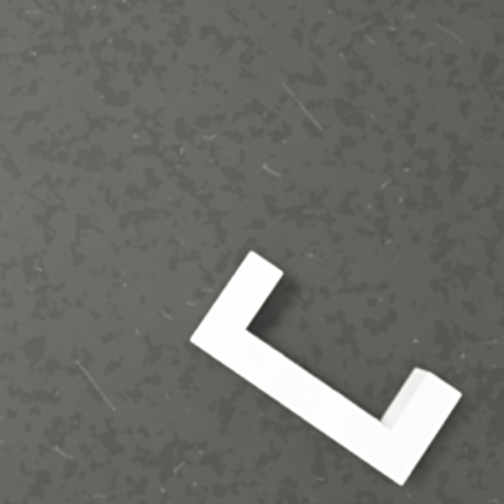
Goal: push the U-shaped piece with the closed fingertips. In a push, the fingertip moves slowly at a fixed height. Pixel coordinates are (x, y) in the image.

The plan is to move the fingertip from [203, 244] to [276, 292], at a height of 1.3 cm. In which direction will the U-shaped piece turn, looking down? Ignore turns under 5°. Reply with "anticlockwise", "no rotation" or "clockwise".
clockwise

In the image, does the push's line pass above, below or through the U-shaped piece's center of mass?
Above it

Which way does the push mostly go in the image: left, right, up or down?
right
